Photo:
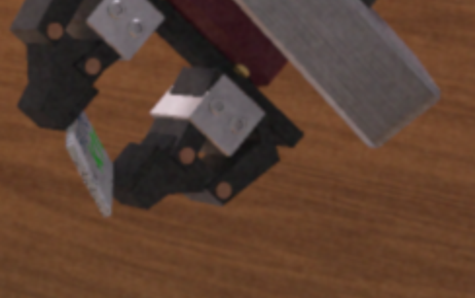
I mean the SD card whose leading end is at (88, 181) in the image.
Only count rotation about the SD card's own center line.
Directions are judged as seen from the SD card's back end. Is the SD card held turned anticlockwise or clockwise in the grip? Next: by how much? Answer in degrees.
anticlockwise, 17.9°
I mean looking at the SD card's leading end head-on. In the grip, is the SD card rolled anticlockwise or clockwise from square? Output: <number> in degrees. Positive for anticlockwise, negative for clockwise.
-17.9
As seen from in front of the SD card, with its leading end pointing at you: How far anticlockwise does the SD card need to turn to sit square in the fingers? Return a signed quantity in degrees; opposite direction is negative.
17.9
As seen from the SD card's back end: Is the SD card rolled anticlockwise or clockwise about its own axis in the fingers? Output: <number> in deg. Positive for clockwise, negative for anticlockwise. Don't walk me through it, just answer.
-17.9
